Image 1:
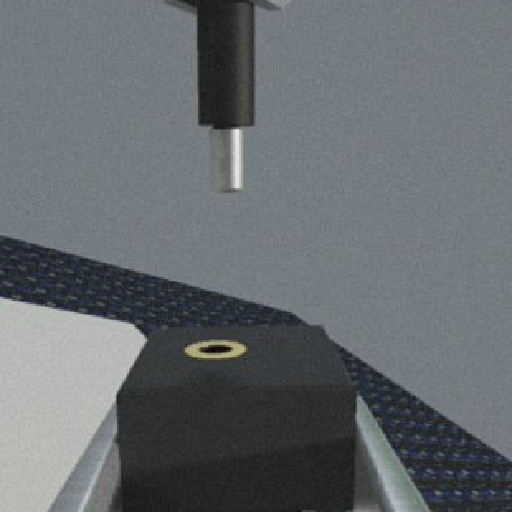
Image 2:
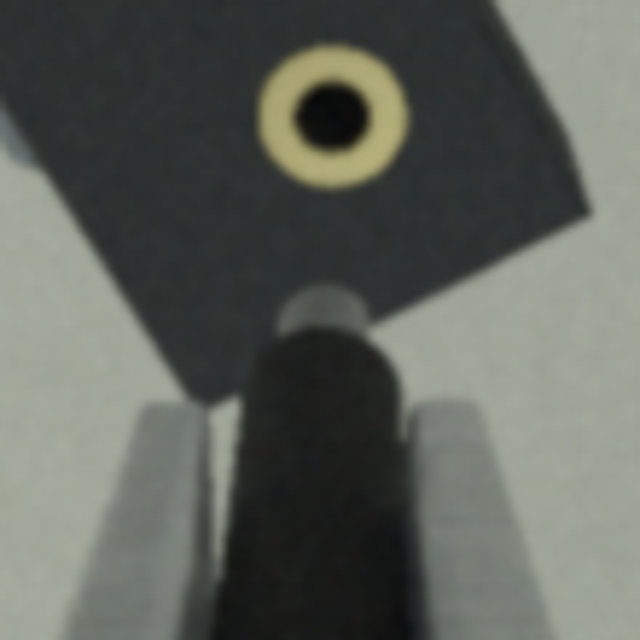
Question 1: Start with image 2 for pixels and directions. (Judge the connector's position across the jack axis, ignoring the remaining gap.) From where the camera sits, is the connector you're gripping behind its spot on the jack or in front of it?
Behind

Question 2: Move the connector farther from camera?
No
